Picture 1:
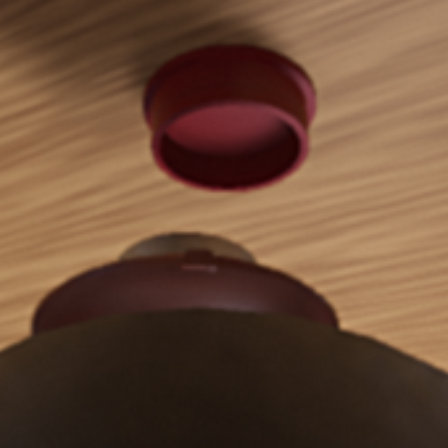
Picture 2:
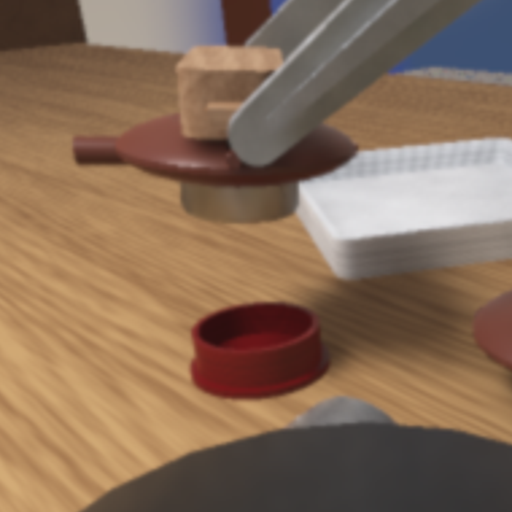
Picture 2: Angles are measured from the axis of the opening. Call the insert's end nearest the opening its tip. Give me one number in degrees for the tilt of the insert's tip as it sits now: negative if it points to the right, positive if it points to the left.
+4.7°
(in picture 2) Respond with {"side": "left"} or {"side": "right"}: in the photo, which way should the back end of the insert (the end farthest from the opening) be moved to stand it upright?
{"side": "left"}
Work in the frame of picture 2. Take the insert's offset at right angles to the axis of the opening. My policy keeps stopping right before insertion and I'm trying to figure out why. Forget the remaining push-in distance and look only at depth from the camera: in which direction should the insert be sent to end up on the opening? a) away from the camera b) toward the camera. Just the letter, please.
b
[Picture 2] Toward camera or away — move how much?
9 mm toward the camera.
